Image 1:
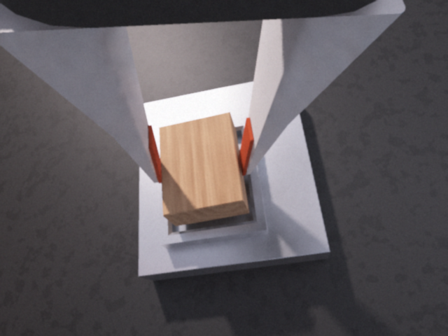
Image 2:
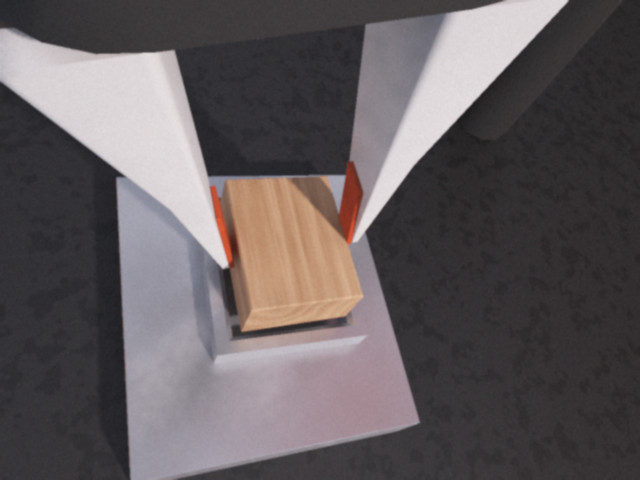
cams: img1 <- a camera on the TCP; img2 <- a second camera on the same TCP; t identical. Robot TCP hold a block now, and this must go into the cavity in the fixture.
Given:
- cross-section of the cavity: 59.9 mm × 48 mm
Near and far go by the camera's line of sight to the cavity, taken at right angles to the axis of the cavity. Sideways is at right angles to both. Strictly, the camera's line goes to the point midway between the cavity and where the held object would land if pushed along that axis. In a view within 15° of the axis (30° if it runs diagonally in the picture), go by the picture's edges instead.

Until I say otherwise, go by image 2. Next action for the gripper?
It's lined up and straight, so slide it straight in.
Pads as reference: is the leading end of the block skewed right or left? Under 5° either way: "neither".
Left
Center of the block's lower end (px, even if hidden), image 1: x=207, y=176
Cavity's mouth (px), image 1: x=207, y=177
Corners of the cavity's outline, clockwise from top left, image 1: x=168, y=141, x=240, y=128, x=253, y=219, x=171, y=231
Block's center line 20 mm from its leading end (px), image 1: x=199, y=162
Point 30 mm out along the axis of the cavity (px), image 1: x=194, y=156
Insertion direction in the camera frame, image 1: [0.19, 0.40, 0.90]
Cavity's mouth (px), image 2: x=280, y=260
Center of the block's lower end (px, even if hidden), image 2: x=280, y=261
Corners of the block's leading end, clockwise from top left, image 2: x=220, y=210, x=312, y=204, x=342, y=315, x=242, y=330
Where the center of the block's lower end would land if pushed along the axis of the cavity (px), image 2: x=280, y=262
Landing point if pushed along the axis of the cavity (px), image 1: x=207, y=176
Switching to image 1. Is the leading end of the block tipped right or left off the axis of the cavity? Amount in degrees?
0°
